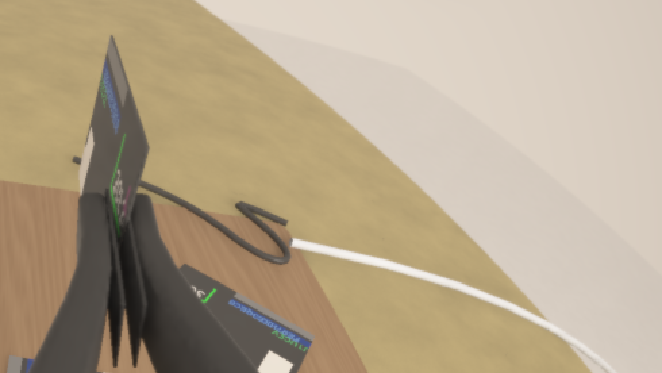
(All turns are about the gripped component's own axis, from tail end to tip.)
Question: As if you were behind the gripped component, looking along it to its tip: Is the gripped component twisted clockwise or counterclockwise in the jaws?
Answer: Clockwise
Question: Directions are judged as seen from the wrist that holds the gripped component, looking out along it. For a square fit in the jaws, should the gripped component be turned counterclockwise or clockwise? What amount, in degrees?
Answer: Counterclockwise, 9°
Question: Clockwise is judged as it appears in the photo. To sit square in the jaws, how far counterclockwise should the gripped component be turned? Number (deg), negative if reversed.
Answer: 9
